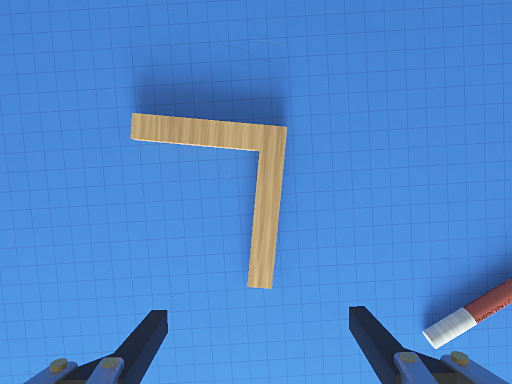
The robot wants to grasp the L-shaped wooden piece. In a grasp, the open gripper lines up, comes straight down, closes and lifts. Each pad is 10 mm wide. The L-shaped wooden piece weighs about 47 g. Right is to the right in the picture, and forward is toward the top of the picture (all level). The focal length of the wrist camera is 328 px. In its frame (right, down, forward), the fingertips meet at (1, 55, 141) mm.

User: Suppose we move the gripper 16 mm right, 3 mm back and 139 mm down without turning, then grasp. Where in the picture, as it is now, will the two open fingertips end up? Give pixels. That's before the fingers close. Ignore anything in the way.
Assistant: (230, 250) and (321, 249)

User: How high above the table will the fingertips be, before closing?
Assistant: 9 mm

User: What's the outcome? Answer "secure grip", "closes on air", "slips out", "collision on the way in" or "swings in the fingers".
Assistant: secure grip

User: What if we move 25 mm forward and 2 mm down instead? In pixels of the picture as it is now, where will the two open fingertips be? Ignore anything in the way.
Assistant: (168, 261) and (348, 258)

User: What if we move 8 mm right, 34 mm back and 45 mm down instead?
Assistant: (203, 343) and (339, 340)

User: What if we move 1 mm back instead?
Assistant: (168, 324) and (349, 321)

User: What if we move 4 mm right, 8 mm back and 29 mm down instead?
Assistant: (190, 311) and (340, 308)

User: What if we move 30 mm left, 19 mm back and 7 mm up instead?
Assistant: (91, 373) and (280, 370)

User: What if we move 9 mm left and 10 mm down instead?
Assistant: (153, 311) and (323, 308)

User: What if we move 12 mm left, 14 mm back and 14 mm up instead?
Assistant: (128, 373) and (328, 369)

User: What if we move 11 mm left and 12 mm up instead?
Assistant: (132, 335) and (330, 331)
